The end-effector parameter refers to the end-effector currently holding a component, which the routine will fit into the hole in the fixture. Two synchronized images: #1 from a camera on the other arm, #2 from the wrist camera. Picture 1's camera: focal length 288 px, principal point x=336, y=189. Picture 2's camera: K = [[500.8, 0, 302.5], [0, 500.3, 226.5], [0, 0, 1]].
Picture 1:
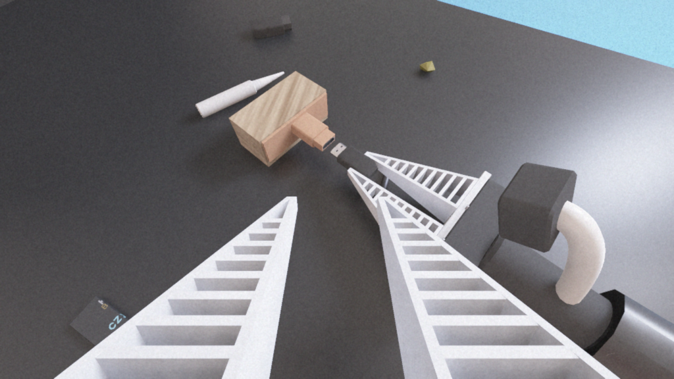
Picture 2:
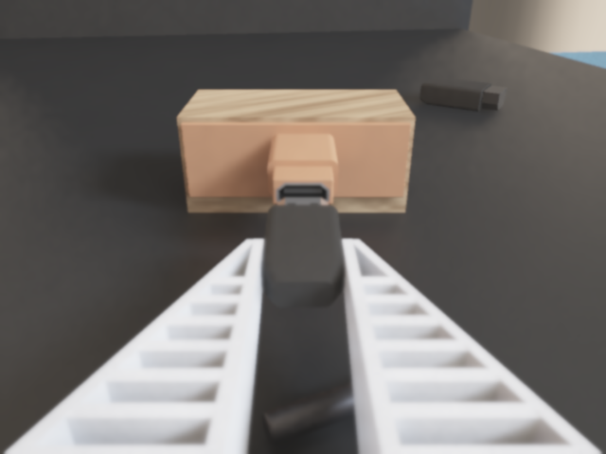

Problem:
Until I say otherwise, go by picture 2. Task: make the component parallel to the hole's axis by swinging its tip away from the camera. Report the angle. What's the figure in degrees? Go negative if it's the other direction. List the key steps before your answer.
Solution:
If it were straight, the component would be seen about 26° from end-on
It's seen about 26° from end-on
Its back end leans 26 - 26 = 0°
So: 0
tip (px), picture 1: x=335, y=147
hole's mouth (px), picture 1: x=328, y=142
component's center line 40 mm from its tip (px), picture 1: x=371, y=173
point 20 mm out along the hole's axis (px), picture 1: x=345, y=154
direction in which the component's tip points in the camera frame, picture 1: [-0.75, -0.57, 0.33]
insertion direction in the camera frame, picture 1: [-0.75, -0.57, 0.34]
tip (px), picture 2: x=302, y=204
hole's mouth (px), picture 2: x=302, y=192
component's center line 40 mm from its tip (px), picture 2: x=303, y=290
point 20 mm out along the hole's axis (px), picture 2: x=302, y=224
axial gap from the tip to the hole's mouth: 8.3 mm
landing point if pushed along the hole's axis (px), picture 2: x=302, y=192
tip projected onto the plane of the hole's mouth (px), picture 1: x=328, y=142

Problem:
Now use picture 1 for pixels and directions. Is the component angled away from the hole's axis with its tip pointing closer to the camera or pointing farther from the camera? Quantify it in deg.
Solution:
closer, 1°
